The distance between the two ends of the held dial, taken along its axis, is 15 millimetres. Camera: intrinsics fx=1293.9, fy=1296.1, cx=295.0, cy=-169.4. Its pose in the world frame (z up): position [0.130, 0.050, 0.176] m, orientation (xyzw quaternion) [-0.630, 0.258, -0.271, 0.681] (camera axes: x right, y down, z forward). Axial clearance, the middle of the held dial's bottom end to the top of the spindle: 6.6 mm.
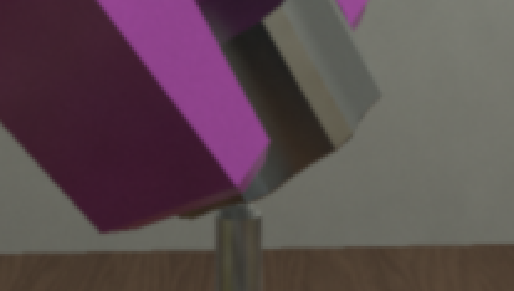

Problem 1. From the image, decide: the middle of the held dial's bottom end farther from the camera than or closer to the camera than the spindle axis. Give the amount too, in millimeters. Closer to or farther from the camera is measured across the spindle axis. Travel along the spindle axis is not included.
1.9 mm closer
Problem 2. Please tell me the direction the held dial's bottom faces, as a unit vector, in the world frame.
[0.46, -0.21, -0.86]
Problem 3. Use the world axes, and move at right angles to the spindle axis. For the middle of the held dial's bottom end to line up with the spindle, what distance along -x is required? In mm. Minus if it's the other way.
1.7
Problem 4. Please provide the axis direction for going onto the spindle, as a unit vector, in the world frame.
[0.00, 0.00, -1.00]
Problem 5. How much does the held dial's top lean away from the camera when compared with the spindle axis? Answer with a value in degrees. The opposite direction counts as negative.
-10.2
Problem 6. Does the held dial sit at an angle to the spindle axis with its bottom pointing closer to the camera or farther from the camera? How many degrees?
10.2 degrees farther
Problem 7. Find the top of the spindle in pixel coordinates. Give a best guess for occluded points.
[238, 203]
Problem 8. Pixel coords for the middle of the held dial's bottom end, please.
[275, 144]
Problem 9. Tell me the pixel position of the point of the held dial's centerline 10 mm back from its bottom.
[229, 65]
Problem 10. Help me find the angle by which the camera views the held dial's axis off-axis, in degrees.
72.5
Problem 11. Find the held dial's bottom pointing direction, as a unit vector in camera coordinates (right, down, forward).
[0.48, 0.87, 0.11]
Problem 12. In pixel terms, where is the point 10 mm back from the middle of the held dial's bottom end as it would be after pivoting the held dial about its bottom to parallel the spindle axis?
[274, 50]
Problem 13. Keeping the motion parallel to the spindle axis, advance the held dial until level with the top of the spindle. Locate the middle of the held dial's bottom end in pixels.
[276, 206]
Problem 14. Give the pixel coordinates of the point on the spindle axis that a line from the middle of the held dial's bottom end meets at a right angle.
[237, 141]
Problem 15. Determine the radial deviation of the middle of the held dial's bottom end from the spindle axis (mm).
4.5
